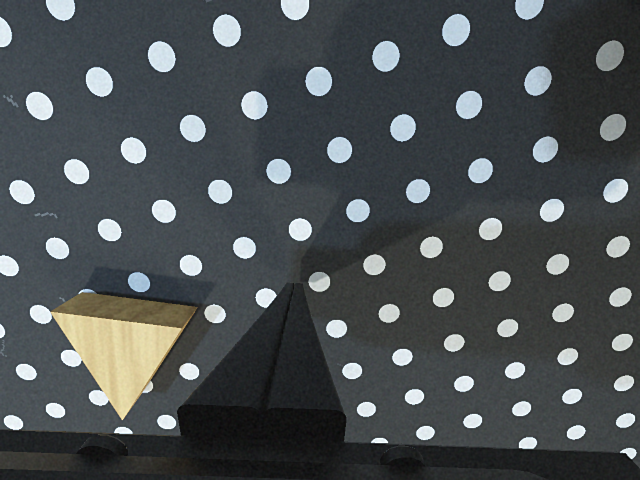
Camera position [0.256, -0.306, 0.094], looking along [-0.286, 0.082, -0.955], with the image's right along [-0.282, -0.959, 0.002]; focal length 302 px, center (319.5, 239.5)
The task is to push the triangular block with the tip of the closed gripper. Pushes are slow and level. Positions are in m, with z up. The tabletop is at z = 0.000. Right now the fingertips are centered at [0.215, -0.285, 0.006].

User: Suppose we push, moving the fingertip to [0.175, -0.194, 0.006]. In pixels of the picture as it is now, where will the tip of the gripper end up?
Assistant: [102, 442]

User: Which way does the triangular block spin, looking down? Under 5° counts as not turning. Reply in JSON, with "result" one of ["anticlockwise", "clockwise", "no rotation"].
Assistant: {"result": "no rotation"}

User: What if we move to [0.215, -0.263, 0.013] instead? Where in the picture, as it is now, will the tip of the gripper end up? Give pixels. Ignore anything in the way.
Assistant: [225, 320]
